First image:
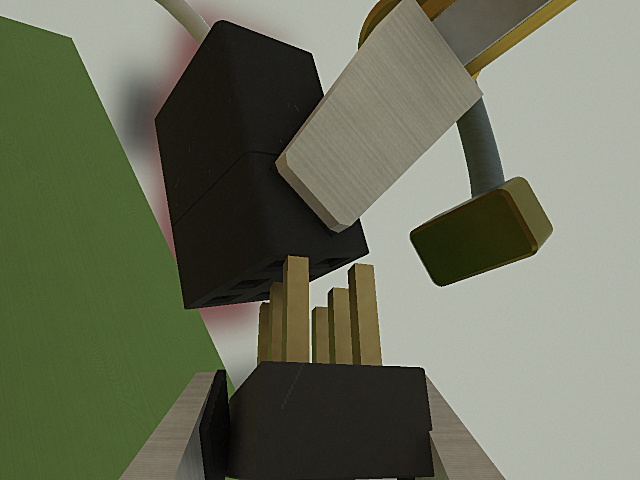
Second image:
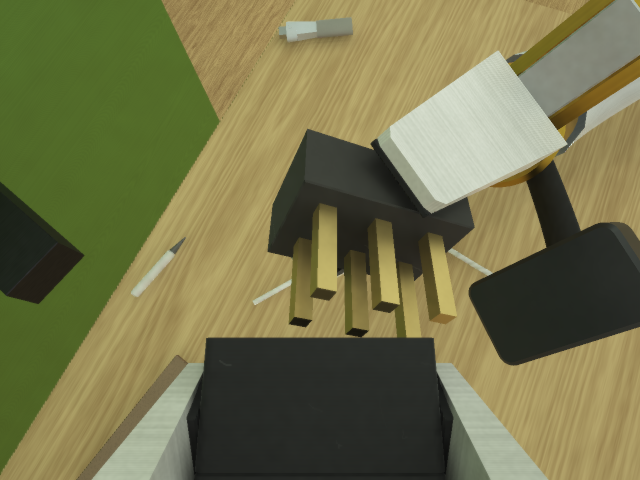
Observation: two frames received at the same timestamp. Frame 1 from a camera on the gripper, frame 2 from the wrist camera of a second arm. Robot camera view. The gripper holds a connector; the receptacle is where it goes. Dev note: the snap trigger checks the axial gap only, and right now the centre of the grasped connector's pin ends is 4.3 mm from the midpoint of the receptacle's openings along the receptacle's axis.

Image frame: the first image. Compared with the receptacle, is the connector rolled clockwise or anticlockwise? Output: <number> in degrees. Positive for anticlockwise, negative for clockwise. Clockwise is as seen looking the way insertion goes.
21

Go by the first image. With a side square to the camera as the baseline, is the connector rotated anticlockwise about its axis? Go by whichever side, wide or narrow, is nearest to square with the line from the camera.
no

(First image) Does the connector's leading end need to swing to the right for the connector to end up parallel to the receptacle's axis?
no

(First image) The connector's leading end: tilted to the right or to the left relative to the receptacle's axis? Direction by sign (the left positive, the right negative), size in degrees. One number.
-13

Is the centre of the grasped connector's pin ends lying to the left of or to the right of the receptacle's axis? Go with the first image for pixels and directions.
right

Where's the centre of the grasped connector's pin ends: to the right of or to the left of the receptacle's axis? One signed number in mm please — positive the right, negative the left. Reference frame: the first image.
7.3

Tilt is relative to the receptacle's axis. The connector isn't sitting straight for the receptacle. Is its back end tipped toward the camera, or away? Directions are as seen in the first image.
Toward

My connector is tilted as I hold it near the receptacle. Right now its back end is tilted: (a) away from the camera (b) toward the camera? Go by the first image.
b

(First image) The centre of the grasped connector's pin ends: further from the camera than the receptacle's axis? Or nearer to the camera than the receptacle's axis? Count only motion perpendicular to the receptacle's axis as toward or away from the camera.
nearer

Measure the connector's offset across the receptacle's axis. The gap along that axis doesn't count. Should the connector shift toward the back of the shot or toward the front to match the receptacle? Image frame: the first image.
Toward the back

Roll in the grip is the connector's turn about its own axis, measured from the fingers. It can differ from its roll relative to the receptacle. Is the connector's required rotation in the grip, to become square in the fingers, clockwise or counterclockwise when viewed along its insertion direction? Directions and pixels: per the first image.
Counterclockwise
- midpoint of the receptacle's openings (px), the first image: (272, 282)
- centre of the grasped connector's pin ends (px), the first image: (310, 288)
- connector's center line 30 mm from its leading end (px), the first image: (312, 456)
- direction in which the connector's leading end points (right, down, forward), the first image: [-0.02, -0.89, 0.46]
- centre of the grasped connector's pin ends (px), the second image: (370, 320)
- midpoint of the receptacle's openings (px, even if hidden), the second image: (319, 344)
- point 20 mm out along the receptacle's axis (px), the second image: (319, 244)
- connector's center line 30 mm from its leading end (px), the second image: (364, 200)
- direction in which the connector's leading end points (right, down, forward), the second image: [-0.02, 0.81, -0.59]
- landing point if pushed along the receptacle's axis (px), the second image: (371, 343)
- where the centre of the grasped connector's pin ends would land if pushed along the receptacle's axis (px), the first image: (305, 268)
